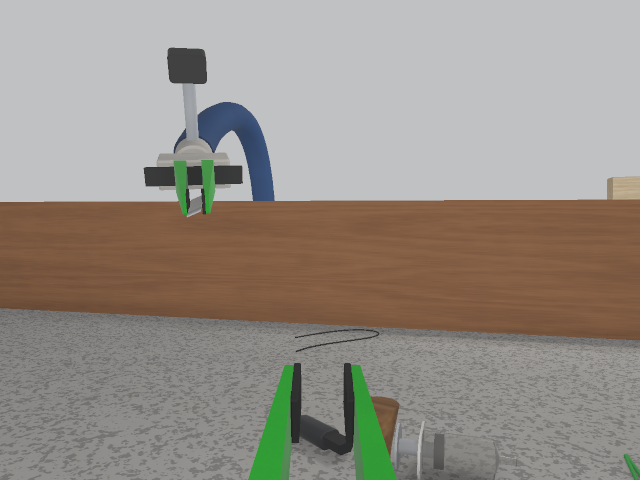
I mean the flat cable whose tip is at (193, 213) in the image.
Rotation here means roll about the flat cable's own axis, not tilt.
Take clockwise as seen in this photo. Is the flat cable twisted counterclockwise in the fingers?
yes
